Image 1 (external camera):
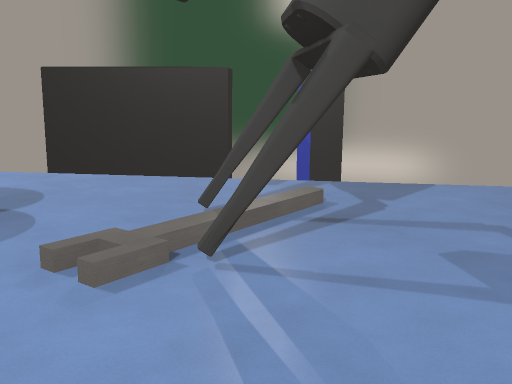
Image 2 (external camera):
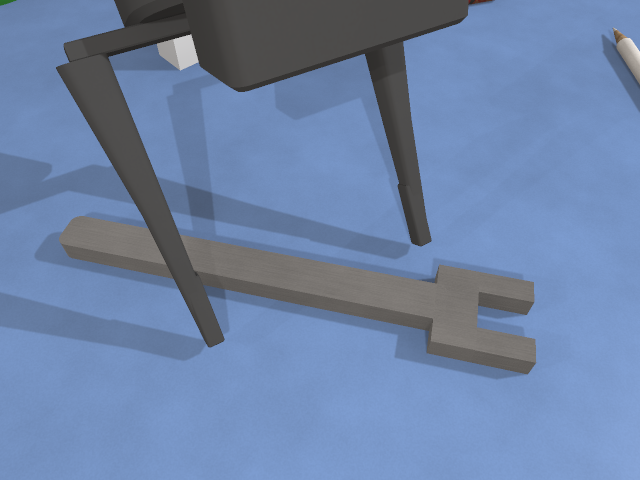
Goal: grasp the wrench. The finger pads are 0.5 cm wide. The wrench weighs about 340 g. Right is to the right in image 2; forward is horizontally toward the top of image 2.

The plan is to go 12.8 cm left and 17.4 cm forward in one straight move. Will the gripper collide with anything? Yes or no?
Yes
